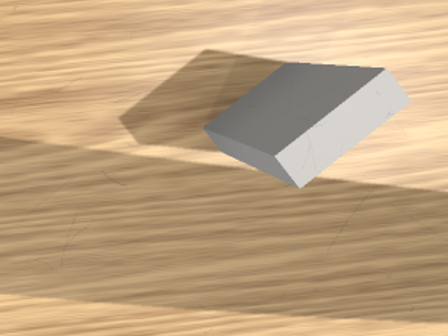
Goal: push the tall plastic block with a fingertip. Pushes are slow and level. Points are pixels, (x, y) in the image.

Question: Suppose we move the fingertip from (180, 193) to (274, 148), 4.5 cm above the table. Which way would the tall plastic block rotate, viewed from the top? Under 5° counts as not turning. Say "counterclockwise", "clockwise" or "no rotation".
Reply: counterclockwise
